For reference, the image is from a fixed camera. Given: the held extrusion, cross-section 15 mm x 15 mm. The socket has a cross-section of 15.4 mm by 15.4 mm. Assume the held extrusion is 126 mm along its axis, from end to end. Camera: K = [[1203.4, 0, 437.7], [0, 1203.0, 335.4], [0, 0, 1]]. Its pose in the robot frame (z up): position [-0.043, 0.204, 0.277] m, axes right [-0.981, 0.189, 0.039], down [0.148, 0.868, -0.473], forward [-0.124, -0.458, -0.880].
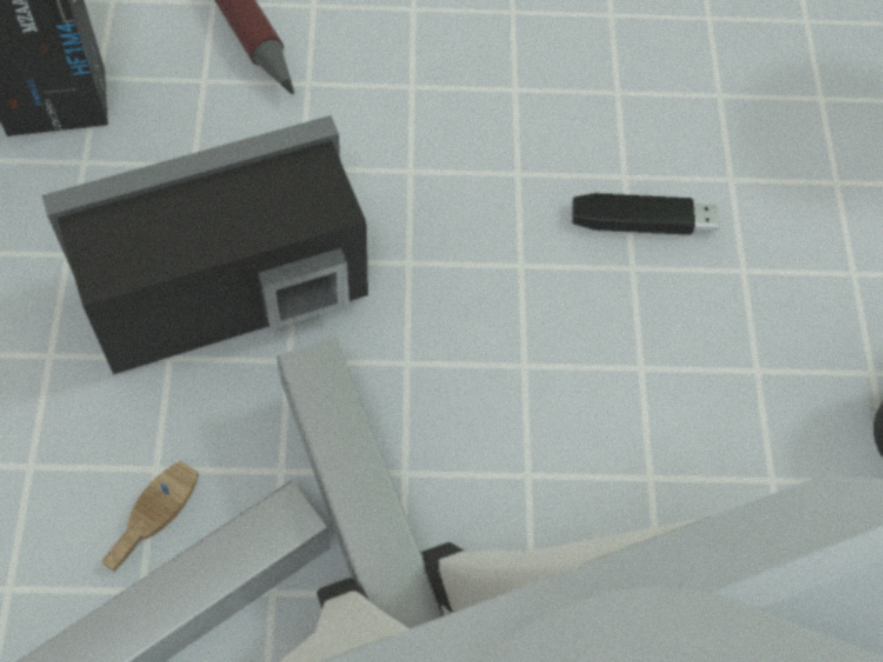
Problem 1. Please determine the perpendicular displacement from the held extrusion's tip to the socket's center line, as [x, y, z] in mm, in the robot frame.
[-5.3, -1.0, 0.2]
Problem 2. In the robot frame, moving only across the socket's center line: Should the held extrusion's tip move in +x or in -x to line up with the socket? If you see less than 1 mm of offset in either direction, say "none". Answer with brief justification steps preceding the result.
Move right ≈ 5.4 mm, along [-0.98, -0.18, 0.12]
Move away from the camera ≈ 0.4 mm, along [-0.12, -0.02, -0.99]
x: 5.4 × -0.98 + 0.4 × -0.12 = -5.3 mm
Answer: -x
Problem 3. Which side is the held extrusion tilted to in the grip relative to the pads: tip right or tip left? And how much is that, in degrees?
0°
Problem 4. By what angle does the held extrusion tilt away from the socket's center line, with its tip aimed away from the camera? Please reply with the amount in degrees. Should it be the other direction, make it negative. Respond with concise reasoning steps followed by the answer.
Tip at [308, 360]
50 mm back along its center line: [379, 548]
If it were straight, that would be at [379, 548]
The difference has a component of 0.0 px towards the camera
At about 1.34 px/mm, that's 0.0 / 1.34 = 0.0 mm
Its back end leans asin(0.0 / 50) = 0° that way
Answer: 0
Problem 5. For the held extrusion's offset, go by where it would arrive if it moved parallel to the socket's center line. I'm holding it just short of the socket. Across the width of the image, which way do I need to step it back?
To the right.
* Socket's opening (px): [307, 297]
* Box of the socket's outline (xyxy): [275, 271, 338, 321]
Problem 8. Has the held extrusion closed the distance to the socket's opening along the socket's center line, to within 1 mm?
No
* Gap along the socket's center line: 16.7 mm
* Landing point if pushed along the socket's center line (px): [287, 304]
